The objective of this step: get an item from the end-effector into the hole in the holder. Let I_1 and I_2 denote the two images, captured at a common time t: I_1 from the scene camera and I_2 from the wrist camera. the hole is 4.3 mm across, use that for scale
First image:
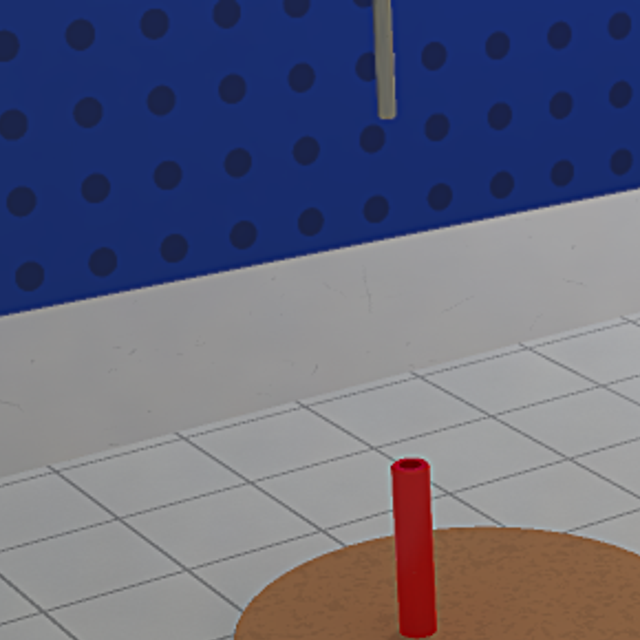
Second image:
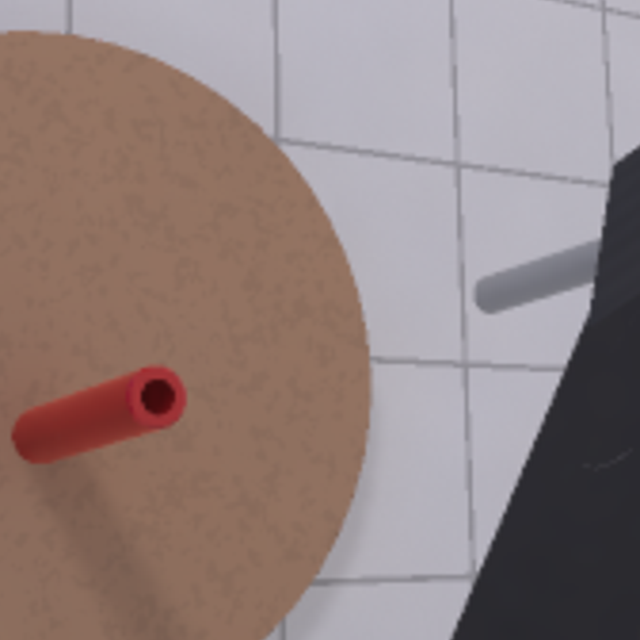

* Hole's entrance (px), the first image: [410, 464]
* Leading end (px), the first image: [387, 117]
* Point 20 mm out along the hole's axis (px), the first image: [405, 367]
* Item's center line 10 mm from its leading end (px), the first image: [384, 62]
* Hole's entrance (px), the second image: [158, 396]
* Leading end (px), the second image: [487, 296]
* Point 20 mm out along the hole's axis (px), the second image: [237, 370]
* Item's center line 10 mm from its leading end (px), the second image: [554, 274]
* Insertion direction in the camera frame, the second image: [-0.64, 0.24, 0.73]
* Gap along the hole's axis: 68.7 mm
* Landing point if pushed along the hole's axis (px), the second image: [152, 404]
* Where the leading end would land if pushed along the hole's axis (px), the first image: [404, 464]
